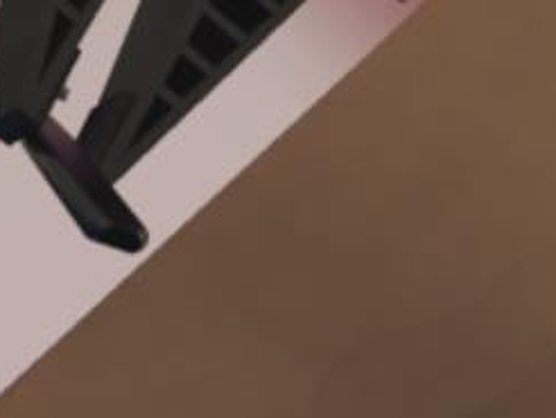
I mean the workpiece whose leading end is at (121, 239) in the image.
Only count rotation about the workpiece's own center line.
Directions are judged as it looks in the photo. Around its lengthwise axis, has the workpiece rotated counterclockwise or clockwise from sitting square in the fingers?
Counterclockwise
